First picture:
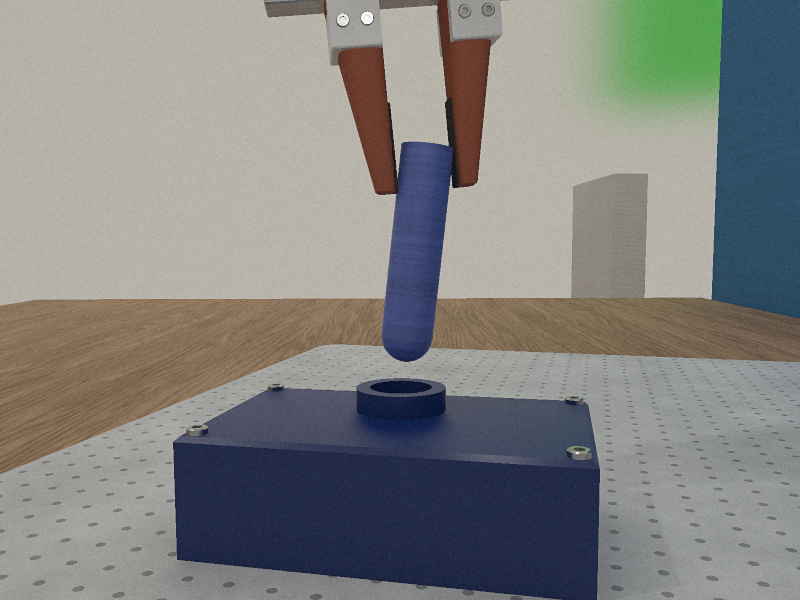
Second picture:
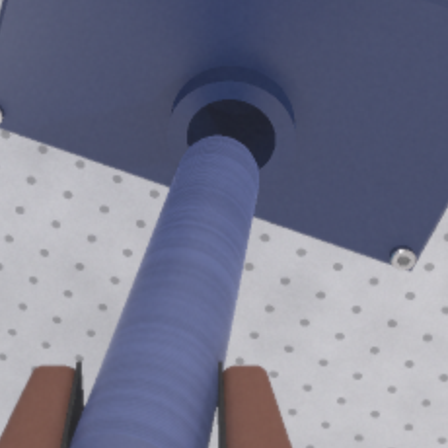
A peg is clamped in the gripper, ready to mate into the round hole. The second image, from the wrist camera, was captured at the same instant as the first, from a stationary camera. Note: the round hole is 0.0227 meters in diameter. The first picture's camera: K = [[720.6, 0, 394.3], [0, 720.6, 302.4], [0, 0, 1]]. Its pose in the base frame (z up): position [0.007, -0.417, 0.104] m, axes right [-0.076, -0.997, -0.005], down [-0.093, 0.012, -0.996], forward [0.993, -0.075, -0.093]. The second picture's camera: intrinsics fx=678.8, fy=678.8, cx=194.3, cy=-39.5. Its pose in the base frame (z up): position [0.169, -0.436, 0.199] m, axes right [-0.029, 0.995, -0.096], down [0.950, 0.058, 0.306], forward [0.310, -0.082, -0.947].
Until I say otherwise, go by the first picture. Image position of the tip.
(404, 360)
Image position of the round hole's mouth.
(400, 386)
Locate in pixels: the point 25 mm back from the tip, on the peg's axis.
(411, 292)
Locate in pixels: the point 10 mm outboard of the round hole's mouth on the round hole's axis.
(400, 359)
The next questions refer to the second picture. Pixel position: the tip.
(224, 154)
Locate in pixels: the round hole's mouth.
(230, 138)
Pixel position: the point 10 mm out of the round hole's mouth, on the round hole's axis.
(229, 162)
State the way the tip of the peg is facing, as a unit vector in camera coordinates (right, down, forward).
[0.21, -0.31, 0.93]
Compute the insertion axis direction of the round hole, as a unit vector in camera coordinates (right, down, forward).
[0.10, -0.31, 0.95]
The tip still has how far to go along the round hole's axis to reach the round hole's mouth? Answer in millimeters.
9.9 mm
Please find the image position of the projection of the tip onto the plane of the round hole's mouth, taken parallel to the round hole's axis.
(226, 132)
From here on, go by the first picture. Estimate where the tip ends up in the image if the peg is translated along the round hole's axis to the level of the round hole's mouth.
(404, 387)
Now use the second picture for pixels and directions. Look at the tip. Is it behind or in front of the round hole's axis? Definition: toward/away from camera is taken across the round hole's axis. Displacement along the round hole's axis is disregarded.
in front
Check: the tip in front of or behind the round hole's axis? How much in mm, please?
in front, 1.8 mm
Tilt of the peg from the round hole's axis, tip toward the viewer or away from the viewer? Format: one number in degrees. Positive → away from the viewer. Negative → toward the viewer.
-1
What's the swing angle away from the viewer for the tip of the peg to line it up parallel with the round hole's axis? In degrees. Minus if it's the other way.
+1
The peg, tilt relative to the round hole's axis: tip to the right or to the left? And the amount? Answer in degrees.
right, 6 deg
